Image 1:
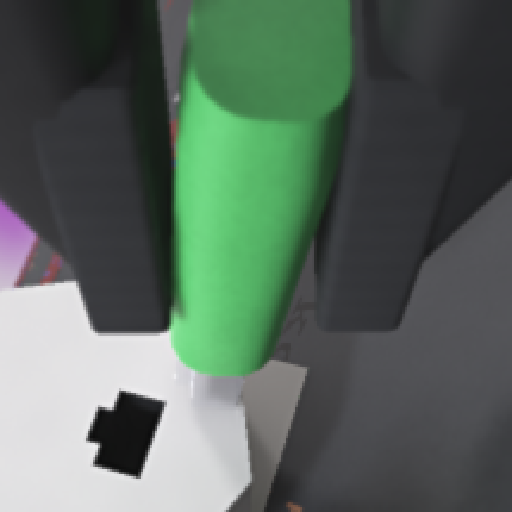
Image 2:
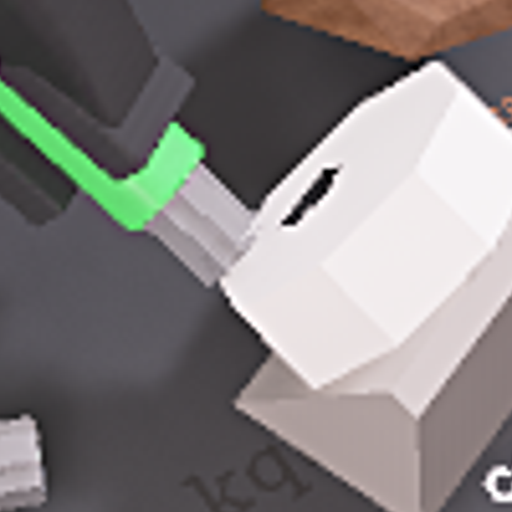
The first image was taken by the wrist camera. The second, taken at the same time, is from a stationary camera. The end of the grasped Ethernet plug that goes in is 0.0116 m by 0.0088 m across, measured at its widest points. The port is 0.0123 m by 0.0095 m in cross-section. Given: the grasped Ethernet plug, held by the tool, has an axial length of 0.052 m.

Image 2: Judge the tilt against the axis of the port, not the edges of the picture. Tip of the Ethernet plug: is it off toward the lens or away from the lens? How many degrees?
Toward the lens, 7.1°

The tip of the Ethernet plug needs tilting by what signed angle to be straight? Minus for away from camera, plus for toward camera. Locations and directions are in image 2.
-7.1°

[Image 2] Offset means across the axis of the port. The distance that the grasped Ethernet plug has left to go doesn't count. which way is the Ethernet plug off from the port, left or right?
left

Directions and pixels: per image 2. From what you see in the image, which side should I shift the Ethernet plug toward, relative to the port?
The right

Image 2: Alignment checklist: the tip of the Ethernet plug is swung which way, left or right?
right

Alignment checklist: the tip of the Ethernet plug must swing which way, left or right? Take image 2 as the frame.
left

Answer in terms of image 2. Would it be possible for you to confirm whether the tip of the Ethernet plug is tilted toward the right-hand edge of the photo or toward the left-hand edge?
It is tilted toward the right-hand edge.
